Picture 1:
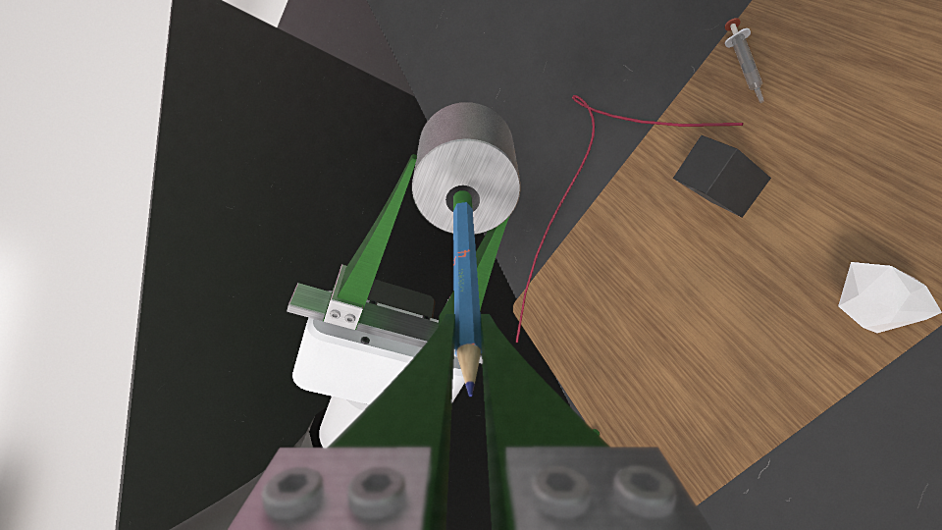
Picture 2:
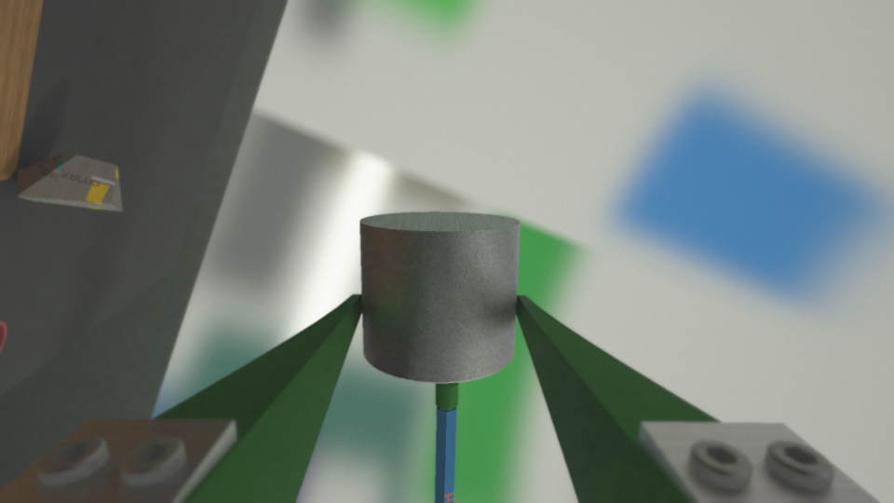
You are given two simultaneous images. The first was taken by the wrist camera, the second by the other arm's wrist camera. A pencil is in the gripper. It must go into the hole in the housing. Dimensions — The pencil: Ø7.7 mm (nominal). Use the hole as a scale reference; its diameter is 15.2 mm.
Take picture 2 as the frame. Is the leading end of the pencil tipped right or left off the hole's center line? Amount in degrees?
Right, 0.7°

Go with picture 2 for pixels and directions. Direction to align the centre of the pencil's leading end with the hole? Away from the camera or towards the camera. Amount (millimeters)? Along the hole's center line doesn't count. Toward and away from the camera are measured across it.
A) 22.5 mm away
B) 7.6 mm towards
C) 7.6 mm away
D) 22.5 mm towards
B

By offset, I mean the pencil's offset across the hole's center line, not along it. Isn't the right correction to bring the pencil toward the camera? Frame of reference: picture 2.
Yes

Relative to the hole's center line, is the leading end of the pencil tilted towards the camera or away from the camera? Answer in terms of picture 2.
Towards

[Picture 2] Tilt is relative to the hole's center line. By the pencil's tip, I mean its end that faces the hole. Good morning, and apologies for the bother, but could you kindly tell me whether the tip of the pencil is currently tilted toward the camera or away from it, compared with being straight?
Toward

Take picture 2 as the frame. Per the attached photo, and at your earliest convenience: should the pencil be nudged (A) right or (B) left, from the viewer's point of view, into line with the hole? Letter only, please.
B

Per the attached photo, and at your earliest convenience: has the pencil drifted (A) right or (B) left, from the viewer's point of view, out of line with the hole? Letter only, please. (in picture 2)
A

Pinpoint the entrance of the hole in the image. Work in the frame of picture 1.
[462, 200]

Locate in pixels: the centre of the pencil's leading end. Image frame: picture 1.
[462, 197]

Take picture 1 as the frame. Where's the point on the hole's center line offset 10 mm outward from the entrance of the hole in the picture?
[462, 212]

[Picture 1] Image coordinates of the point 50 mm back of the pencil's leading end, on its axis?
[465, 272]

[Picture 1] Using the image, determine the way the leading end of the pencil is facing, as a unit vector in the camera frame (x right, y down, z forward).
[-0.03, -0.62, 0.78]

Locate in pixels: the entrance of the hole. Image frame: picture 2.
[437, 355]

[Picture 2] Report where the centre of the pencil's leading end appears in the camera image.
[447, 378]

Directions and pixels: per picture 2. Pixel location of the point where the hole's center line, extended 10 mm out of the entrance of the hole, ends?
[437, 385]

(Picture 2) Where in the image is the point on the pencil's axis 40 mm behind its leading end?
[444, 481]

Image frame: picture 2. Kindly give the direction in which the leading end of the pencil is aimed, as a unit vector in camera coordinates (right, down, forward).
[0.02, -0.97, -0.25]

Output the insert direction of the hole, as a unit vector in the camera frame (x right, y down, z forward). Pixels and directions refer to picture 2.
[0.01, -0.98, -0.21]

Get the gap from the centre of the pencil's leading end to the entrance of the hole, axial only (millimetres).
11.7 mm

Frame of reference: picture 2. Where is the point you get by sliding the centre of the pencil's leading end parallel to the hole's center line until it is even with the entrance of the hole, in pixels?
[447, 345]

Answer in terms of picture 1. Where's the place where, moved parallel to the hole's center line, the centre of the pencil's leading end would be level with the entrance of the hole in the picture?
[462, 183]
